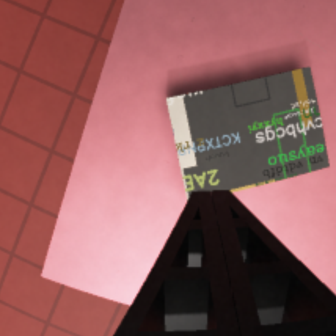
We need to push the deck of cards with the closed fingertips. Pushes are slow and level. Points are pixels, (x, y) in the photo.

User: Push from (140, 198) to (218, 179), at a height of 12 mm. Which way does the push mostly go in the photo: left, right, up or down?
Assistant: right

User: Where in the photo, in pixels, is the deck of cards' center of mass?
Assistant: (248, 133)

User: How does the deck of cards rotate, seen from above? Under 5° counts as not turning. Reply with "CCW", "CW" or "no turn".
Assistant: CCW
